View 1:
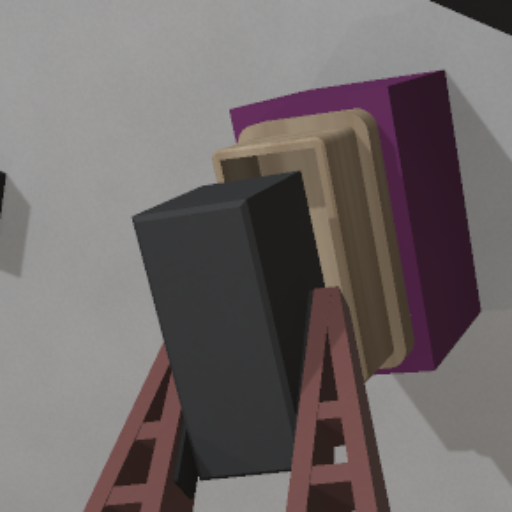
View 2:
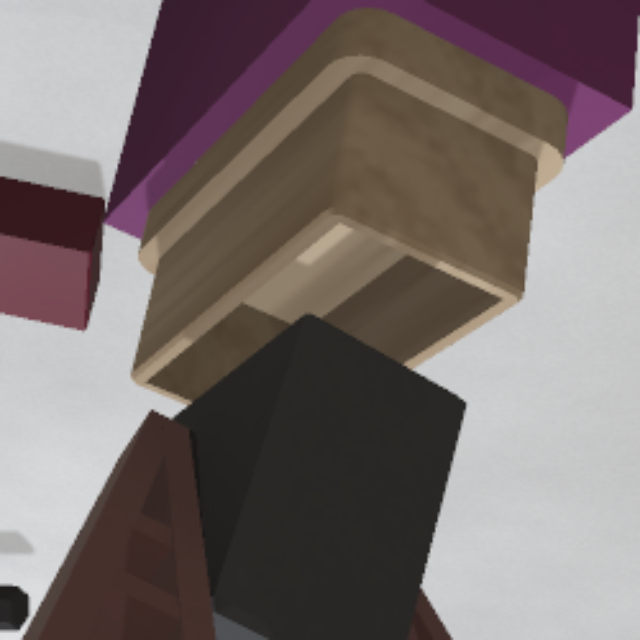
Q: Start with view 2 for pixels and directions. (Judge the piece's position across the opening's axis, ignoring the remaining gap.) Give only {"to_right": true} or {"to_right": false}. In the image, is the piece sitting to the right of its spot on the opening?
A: {"to_right": false}

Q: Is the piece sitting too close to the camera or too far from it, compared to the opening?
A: Too close

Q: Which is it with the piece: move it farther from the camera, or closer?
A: Move it farther from the camera, 2 mm.

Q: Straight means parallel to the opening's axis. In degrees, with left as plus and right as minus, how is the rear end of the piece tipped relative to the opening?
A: +6°

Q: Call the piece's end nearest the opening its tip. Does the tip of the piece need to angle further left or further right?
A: Further left

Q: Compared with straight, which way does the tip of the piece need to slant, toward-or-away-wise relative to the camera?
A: Toward the camera

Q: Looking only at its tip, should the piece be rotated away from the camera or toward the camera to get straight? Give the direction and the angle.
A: Toward the camera, 3°

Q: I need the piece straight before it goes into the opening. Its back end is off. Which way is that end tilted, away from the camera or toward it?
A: Toward the camera.
